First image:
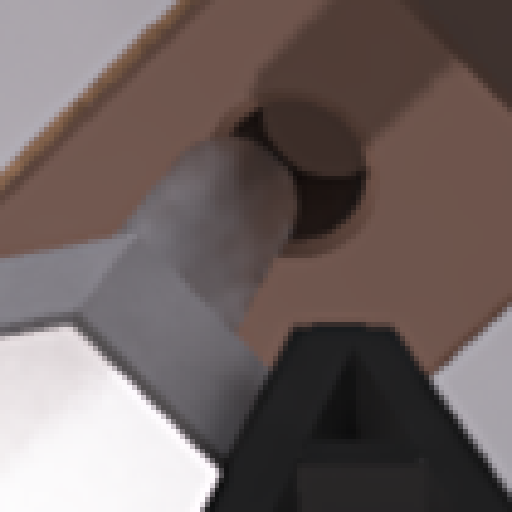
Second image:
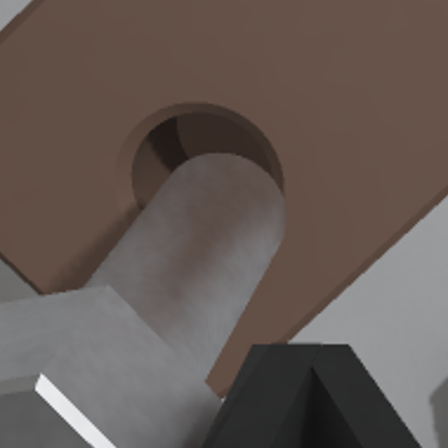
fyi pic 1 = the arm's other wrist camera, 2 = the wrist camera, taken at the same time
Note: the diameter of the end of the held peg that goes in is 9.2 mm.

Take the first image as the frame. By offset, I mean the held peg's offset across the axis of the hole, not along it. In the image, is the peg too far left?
Yes
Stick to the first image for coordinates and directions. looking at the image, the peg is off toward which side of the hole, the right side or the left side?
the left side
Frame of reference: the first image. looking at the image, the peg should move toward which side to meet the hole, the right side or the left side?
the right side
